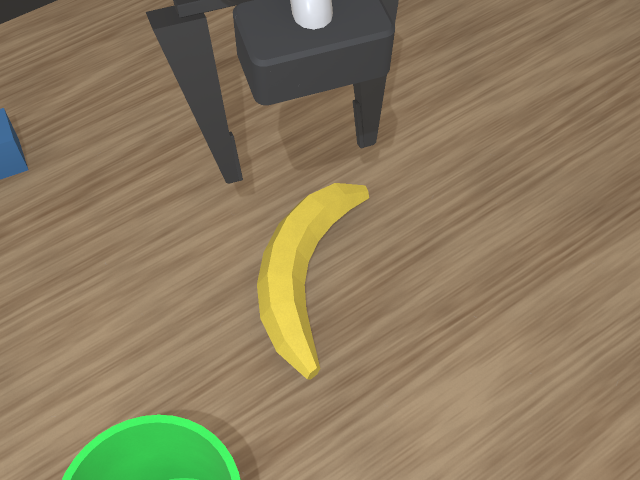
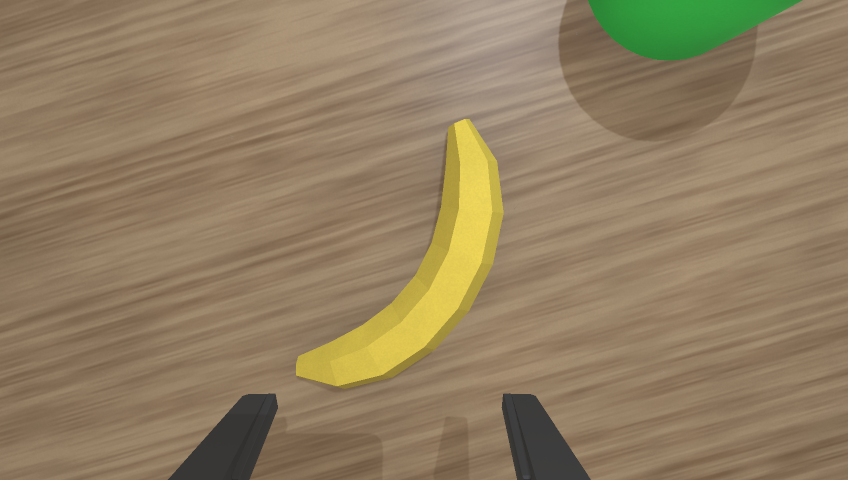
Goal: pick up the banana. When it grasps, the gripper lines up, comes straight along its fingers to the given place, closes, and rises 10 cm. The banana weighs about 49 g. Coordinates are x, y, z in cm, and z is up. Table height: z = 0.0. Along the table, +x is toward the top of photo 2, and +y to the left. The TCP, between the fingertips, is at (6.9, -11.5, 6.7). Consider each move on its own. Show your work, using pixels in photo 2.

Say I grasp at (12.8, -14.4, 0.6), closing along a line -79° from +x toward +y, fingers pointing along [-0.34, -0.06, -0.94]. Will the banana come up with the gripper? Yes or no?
Open fingertips: (392, 216) and (546, 187)
Their height above the table: 0.6 cm
Way in: clear.
The fingers overlap it by 1.6 cm from their tips.
Width at the pads: 2.5 cm
Once gripped, the pads press on it head-on.
Weight: about 49 g
Center of mass: (426, 282)
The pads can hold that.
Answer: Yes

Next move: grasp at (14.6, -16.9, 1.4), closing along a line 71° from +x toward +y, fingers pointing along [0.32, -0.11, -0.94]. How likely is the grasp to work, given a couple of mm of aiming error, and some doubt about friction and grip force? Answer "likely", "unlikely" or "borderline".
Open fingertips: (456, 128) and (609, 182)
Their height above the table: 1.4 cm
Way in: clear.
The fingers overlap it by 0.2 cm from their tips.
They only catch its edge, so the first finger pushes it aside.
Answer: unlikely

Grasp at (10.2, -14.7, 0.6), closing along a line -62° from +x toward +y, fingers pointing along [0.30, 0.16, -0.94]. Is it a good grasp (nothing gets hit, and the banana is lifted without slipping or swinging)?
Open fingertips: (407, 298) and (544, 227)
Their height above the table: 0.6 cm
Way in: a finger hits the banana at (414, 326).
Answer: No

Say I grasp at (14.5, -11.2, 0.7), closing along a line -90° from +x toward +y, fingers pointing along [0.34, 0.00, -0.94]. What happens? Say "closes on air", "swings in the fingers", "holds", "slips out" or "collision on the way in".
Open fingertips: (314, 159) and (472, 159)
Their height above the table: 0.7 cm
Way in: a finger hits the banana at (479, 173).
Answer: collision on the way in

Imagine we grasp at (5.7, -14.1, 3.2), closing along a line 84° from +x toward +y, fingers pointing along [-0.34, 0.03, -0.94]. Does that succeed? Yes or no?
Open fingertips: (378, 381) and (552, 397)
Their height above the table: 3.2 cm
Way in: clear.
Between the pads: nothing. They close 0.9 cm short of it.
Answer: No

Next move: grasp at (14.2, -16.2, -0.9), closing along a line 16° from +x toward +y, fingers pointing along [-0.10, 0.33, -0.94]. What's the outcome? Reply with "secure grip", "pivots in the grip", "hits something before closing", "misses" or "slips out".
Open fingertips: (486, 99) and (524, 239)
Their height above the table: -0.9 cm
Way in: a finger hits the table at (543, 241).
Answer: hits something before closing
